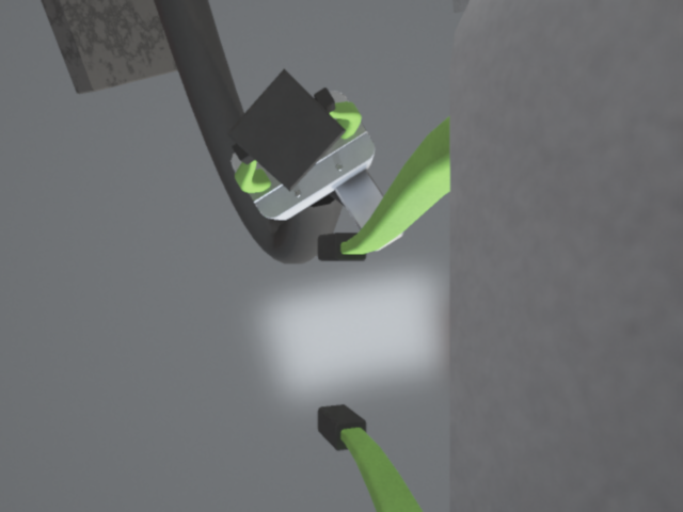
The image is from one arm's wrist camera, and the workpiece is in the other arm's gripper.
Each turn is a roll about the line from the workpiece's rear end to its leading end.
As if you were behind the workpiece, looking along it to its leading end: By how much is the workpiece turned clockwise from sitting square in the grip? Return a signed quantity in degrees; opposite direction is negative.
15.2
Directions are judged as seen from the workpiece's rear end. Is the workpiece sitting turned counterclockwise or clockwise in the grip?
Clockwise
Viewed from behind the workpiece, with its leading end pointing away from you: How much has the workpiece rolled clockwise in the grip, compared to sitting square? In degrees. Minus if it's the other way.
15.2
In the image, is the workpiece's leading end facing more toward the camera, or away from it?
Toward
